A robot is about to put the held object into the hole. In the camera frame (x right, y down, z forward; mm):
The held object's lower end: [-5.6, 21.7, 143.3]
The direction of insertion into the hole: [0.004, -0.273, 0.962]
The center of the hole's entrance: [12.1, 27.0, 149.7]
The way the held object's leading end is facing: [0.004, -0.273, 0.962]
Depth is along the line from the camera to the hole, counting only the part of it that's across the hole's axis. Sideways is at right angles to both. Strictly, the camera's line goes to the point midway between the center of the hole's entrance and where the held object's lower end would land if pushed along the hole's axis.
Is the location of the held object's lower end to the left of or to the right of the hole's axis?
Left
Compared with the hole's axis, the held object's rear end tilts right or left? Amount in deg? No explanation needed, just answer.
0°
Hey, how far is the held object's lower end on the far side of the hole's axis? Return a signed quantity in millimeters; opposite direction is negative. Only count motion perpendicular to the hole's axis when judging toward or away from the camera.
-7.6
